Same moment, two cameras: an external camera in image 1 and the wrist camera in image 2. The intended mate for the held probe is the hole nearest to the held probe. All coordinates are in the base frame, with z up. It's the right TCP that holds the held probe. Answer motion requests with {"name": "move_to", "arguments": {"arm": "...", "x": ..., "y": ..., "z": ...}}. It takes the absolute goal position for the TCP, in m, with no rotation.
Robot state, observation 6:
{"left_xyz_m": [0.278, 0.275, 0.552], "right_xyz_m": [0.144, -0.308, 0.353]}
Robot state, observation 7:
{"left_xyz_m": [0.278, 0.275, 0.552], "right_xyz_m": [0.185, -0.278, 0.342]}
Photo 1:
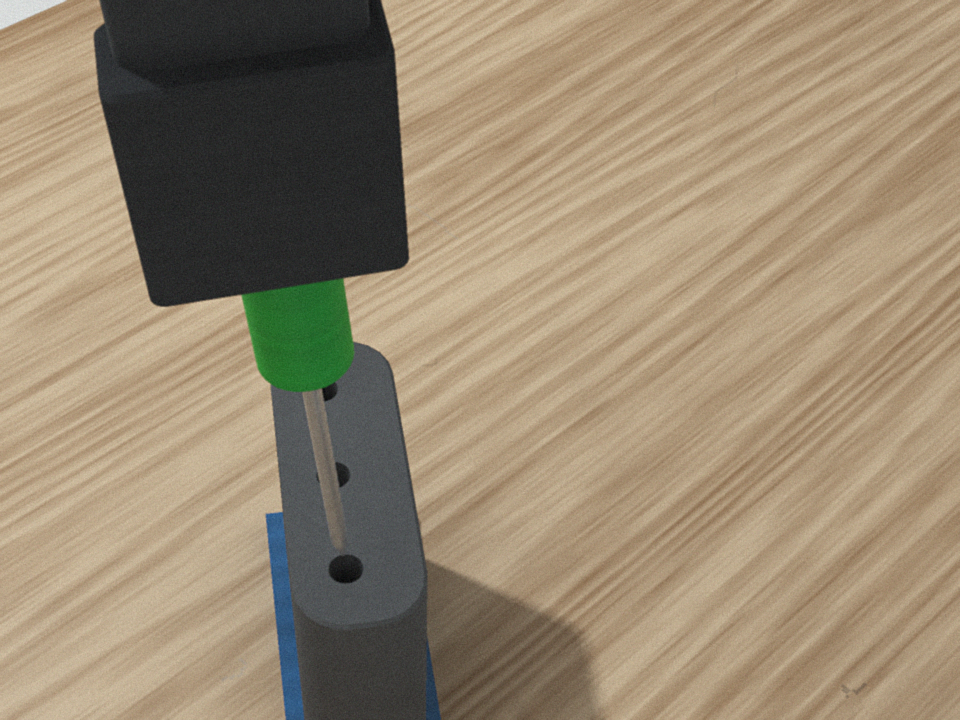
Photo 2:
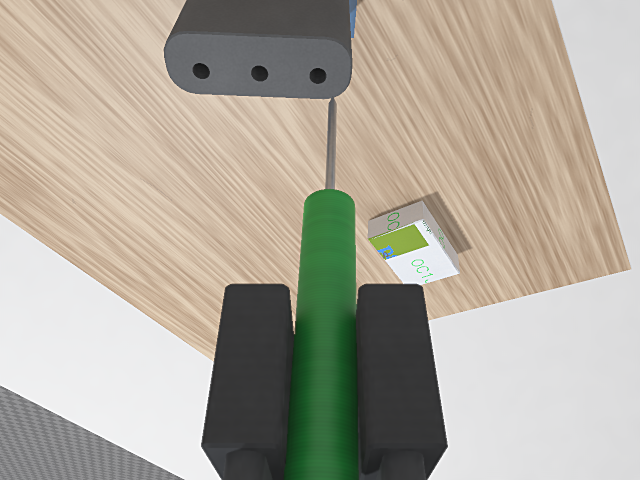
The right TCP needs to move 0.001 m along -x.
{"name": "move_to", "arguments": {"arm": "right", "x": 0.184, "y": -0.278, "z": 0.342}}
